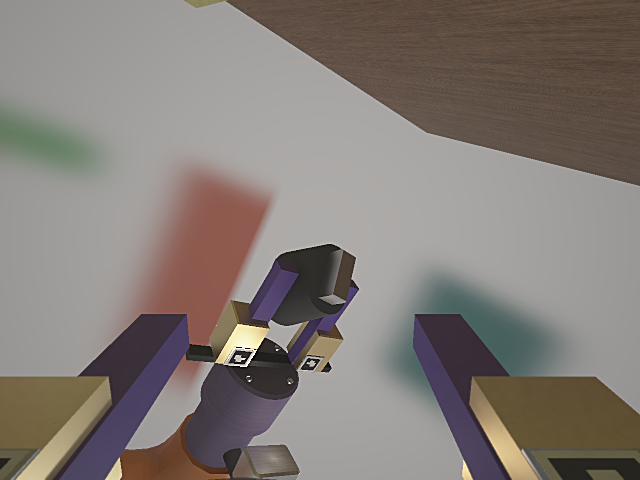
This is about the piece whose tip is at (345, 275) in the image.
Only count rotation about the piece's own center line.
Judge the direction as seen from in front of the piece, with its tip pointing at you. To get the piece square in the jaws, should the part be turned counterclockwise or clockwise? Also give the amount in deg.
12.7° counterclockwise
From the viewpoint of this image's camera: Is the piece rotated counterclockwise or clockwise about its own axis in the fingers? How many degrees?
12.7° clockwise
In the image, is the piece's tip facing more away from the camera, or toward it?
Toward
